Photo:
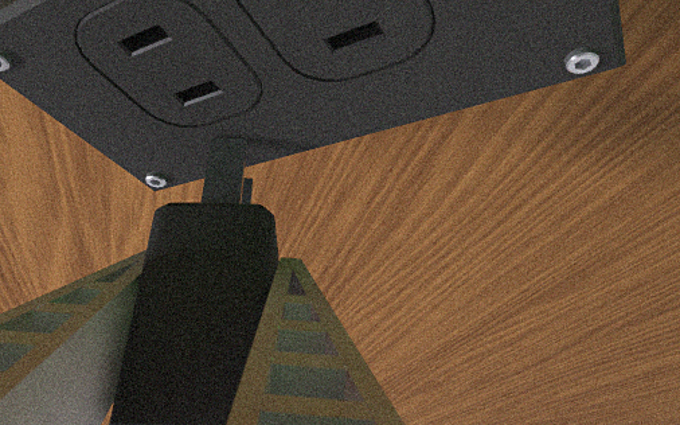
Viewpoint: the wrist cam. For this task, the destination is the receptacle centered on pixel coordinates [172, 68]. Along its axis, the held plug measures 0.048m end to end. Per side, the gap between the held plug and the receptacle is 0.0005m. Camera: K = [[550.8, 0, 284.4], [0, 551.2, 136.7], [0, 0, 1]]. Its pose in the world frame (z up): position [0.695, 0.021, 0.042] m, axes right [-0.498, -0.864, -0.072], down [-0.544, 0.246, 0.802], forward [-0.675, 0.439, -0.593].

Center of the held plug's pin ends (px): (233,159)
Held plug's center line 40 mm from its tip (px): (205,391)
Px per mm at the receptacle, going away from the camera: 4.4
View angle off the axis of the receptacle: 49 degrees
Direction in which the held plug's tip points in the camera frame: [0.04, -0.79, 0.61]
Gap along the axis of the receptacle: 0 mm
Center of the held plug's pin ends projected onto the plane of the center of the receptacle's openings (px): (233,158)
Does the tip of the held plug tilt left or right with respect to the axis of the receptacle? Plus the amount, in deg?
Left, 1 degree
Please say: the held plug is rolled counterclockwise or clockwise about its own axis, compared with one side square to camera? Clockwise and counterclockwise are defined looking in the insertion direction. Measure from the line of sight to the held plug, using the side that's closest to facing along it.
Counterclockwise
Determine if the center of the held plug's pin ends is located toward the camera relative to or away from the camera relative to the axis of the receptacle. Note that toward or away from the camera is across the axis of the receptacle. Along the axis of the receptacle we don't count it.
Away
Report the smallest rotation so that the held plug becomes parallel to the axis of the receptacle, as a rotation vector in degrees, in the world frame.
[-2, 0, 0]
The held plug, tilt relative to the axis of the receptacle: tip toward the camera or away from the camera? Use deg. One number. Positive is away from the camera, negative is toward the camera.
1
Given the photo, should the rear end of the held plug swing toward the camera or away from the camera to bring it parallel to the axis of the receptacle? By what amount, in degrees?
Away, 1 degree
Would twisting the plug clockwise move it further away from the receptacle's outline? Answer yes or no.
Yes
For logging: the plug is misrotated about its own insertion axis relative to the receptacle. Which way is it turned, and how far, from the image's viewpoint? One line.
clockwise 28 degrees
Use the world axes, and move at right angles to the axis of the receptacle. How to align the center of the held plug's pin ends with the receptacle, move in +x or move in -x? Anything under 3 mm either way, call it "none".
+x
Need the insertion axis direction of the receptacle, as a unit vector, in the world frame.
[0.00, 0.00, -1.00]
